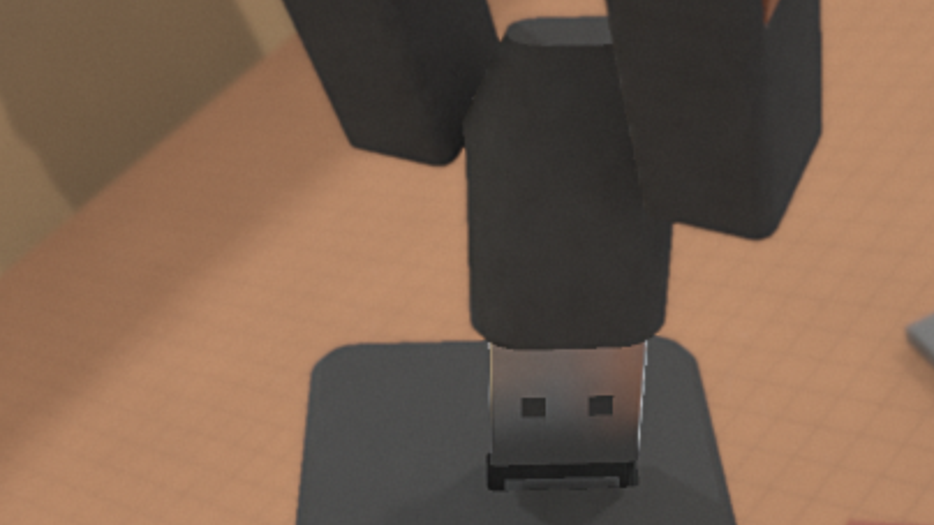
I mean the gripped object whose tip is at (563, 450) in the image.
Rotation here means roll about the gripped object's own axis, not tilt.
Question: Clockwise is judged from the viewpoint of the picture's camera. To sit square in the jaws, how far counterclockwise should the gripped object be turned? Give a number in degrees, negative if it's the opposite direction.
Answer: -30.9
